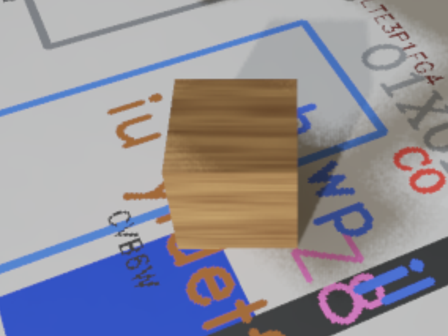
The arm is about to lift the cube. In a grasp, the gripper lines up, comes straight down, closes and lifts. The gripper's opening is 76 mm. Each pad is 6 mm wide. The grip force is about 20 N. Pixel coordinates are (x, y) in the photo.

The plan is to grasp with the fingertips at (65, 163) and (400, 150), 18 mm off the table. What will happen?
It's held firmly, and lifts cleanly.
